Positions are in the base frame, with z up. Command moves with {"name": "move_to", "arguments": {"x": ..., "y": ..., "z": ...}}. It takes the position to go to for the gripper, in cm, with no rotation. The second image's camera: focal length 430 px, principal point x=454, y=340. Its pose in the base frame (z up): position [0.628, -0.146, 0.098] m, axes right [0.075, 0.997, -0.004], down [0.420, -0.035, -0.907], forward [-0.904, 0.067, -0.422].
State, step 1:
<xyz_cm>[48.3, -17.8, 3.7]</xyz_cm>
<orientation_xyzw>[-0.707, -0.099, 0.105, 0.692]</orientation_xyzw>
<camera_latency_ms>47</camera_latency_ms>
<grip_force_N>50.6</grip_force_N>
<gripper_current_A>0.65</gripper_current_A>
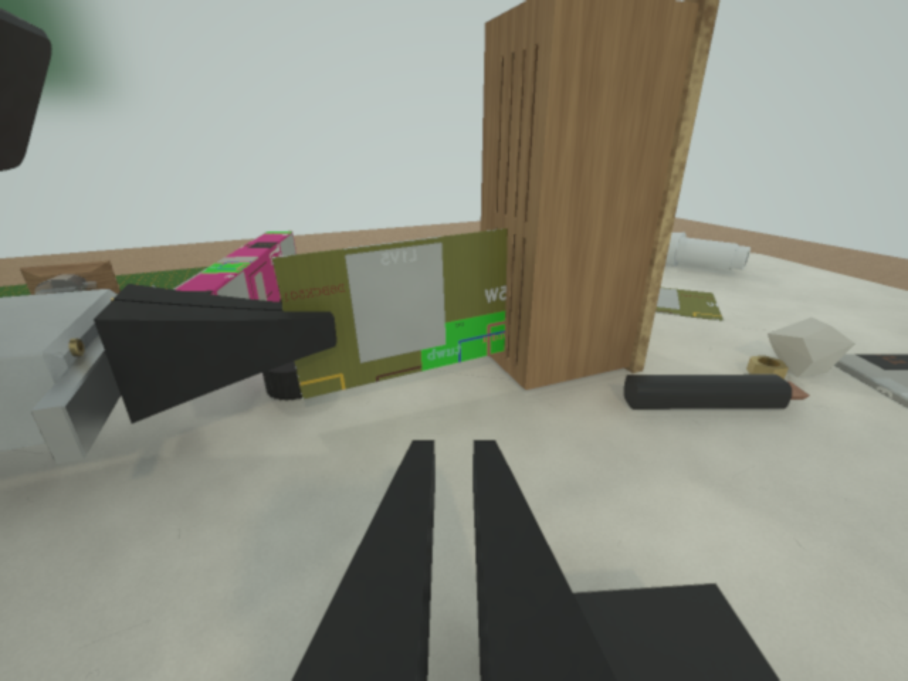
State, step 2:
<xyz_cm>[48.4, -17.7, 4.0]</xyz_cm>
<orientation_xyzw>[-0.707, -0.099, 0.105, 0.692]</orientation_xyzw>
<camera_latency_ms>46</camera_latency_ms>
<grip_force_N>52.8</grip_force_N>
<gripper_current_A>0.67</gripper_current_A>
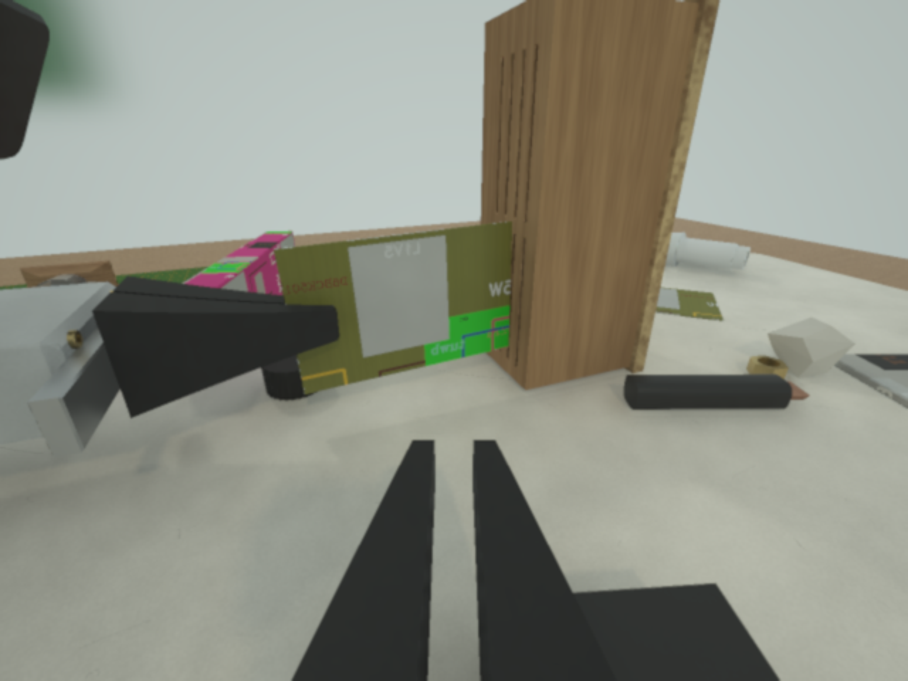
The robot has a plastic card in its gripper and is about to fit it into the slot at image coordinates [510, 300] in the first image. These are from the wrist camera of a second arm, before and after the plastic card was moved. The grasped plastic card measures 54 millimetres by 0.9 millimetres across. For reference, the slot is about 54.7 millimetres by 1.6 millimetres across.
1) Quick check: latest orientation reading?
[-0.707, -0.099, 0.105, 0.692]
